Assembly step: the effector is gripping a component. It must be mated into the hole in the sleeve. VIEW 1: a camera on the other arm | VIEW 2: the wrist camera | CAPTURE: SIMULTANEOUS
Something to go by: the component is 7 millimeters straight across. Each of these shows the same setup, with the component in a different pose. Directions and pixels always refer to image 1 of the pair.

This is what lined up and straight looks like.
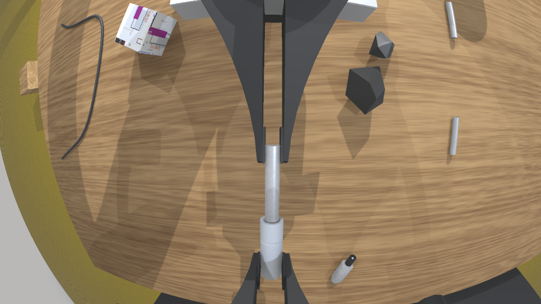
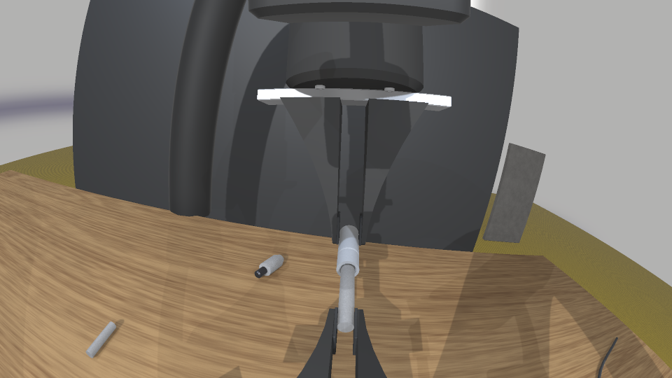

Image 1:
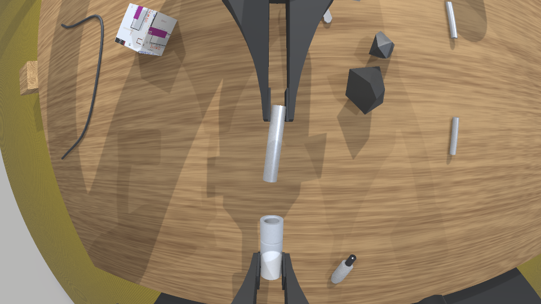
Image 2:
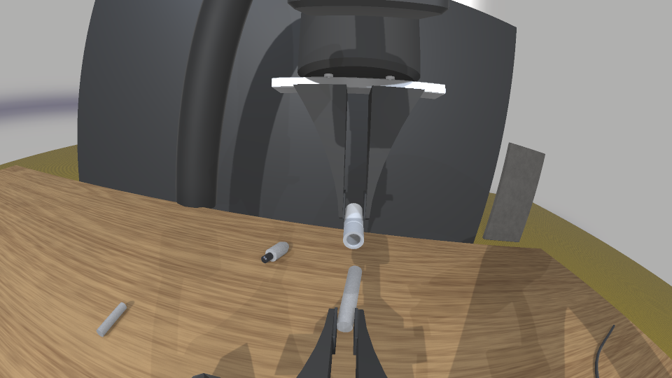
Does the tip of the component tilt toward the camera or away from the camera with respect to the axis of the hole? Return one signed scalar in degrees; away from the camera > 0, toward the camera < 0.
0

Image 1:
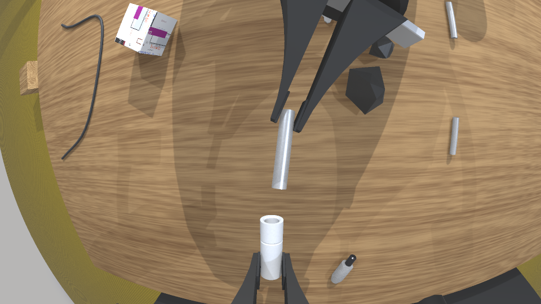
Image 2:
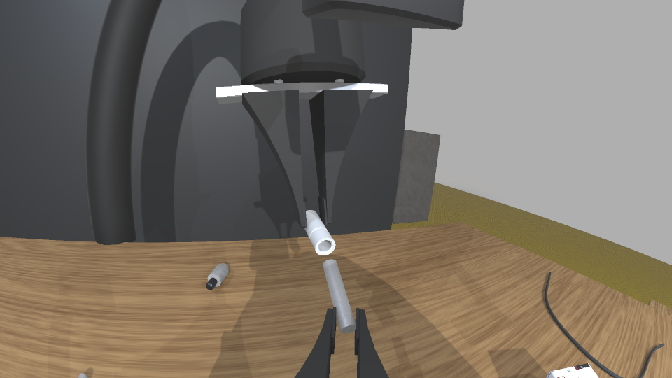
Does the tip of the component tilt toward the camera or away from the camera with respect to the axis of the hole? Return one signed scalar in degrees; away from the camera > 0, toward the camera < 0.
-12

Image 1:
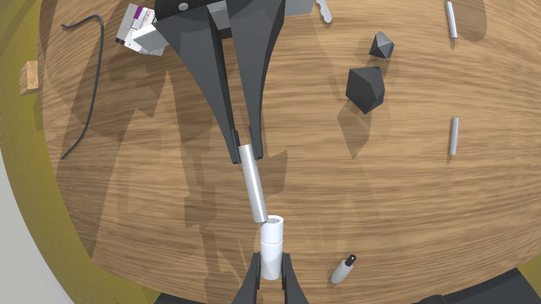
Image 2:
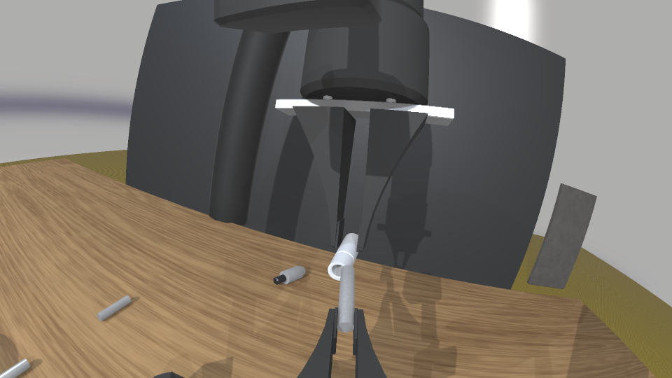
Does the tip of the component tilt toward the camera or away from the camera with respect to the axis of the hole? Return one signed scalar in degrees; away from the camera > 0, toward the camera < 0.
-7

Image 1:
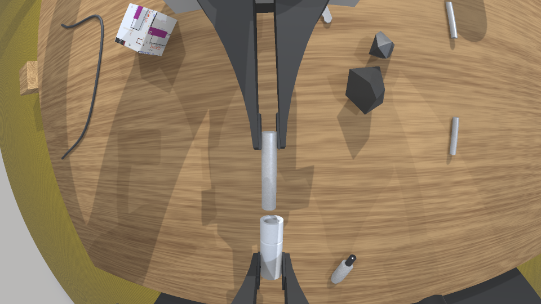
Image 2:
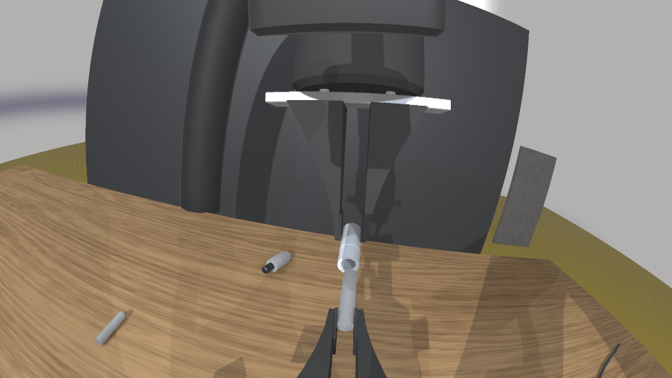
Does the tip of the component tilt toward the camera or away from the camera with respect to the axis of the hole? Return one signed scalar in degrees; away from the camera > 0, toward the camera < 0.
6
